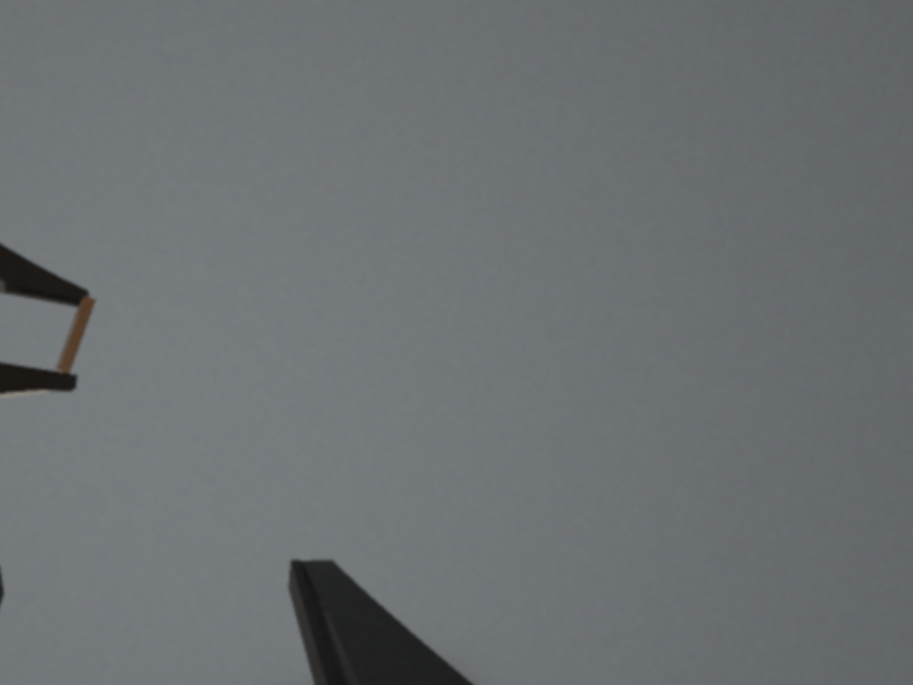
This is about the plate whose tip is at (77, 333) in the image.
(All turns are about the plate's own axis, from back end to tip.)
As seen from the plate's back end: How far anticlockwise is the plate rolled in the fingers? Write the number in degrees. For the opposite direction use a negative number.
11.0

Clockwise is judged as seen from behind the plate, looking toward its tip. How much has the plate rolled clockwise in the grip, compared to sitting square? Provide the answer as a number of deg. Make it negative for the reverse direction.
-11.0
